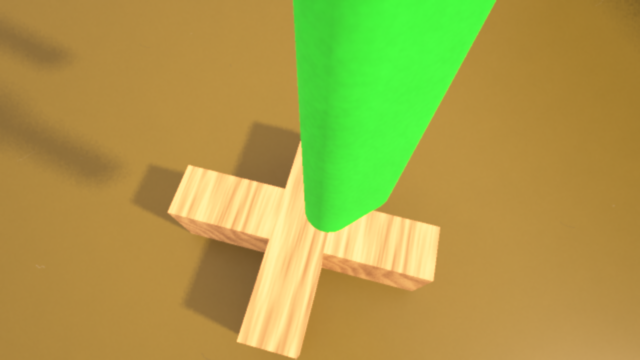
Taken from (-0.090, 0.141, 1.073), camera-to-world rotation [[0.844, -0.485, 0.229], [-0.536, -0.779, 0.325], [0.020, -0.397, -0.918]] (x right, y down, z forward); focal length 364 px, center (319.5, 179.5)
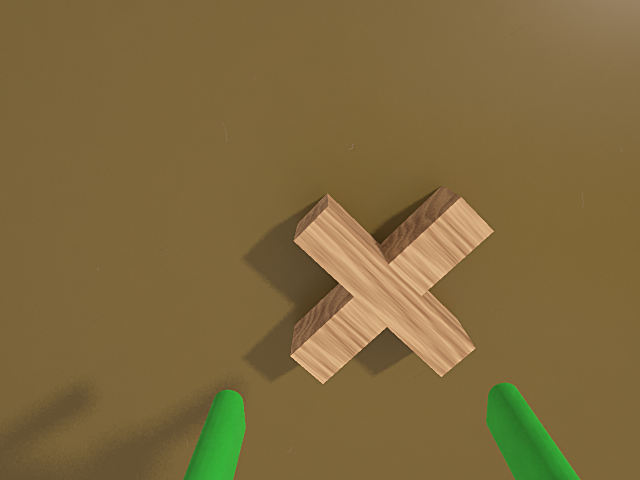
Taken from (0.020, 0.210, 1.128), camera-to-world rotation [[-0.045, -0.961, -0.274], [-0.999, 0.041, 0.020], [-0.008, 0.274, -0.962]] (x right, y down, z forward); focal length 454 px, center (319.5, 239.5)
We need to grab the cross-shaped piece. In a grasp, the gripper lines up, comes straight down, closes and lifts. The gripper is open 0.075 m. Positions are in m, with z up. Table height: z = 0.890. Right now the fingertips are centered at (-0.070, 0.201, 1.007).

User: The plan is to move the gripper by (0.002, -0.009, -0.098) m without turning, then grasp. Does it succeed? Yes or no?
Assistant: Yes

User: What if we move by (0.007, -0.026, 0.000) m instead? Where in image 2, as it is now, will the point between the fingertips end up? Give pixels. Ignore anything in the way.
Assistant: (449, 389)

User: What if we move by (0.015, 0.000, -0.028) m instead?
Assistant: (357, 325)
